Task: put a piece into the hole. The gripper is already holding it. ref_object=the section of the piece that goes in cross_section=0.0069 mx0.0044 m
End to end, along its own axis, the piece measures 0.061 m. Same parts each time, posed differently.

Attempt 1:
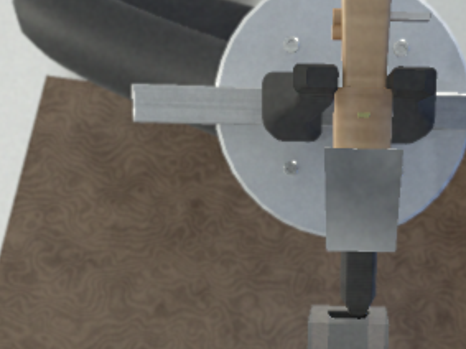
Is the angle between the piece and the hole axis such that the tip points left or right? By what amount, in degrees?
0 degrees

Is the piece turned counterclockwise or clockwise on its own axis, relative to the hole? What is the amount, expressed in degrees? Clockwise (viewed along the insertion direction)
2 degrees counterclockwise

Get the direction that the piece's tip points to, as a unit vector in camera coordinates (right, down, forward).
[-0.02, 0.98, 0.20]

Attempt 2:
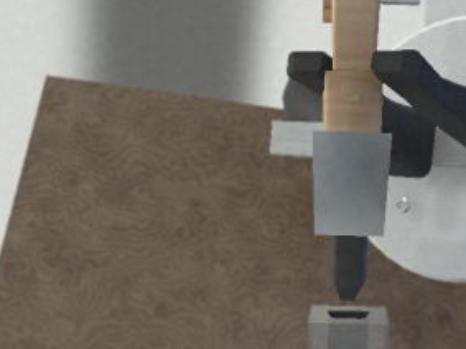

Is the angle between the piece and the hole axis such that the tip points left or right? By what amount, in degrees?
0 degrees

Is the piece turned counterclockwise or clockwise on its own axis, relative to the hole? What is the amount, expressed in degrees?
0 degrees

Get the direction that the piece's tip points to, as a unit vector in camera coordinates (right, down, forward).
[-0.03, 0.98, 0.20]

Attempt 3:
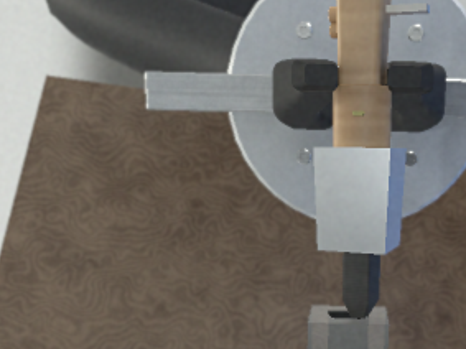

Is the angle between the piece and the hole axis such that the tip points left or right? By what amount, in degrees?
1 degree right

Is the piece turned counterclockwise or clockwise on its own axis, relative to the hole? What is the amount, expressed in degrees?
17 degrees clockwise

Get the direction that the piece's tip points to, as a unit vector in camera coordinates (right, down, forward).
[-0.01, 0.98, 0.20]

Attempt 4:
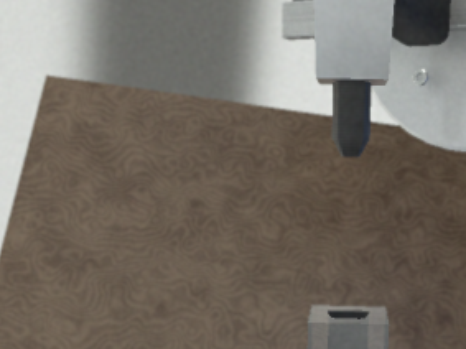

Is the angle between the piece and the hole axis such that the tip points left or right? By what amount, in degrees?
0 degrees

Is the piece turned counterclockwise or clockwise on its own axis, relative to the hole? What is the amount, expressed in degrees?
0 degrees

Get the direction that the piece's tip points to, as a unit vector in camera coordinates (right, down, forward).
[-0.02, 0.98, 0.20]

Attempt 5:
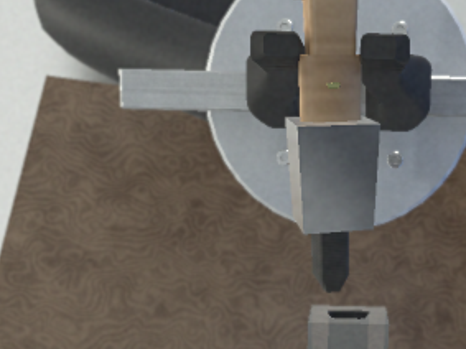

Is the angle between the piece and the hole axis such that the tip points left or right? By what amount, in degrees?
1 degree right

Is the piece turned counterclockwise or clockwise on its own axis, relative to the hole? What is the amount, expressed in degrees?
15 degrees counterclockwise

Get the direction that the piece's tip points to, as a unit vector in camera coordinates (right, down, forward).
[0.00, 0.93, 0.36]

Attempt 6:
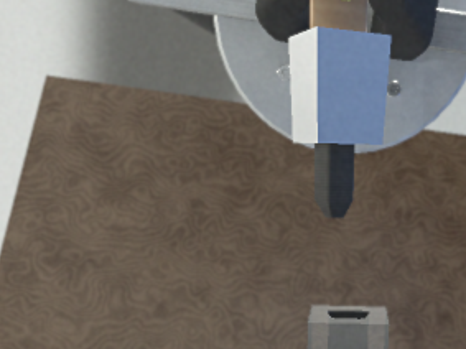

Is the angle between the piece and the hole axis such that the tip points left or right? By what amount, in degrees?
0 degrees

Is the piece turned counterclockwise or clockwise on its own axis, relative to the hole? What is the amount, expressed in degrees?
27 degrees counterclockwise

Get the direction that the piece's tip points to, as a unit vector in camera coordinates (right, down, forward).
[-0.02, 0.98, 0.20]

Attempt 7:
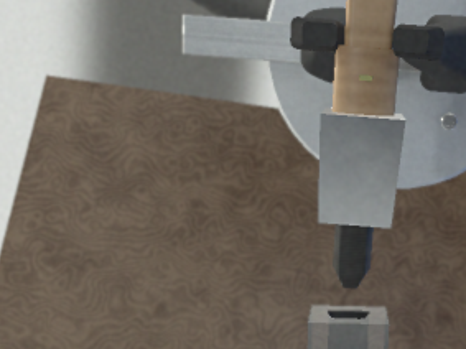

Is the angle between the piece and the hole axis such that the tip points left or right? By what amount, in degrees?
3 degrees left

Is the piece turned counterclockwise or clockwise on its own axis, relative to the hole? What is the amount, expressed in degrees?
1 degree clockwise

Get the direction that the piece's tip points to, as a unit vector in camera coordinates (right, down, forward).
[-0.07, 0.94, 0.33]

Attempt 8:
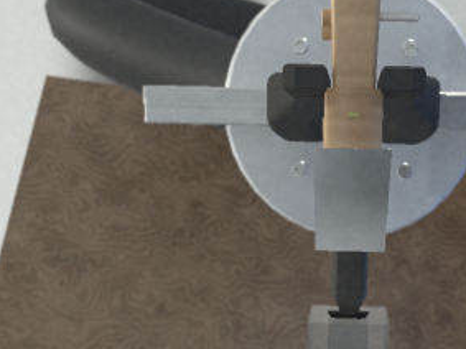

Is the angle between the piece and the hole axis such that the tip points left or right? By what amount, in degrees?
0 degrees

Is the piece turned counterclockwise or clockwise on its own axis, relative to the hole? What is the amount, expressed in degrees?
0 degrees

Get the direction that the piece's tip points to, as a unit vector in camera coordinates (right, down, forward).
[-0.02, 0.98, 0.20]
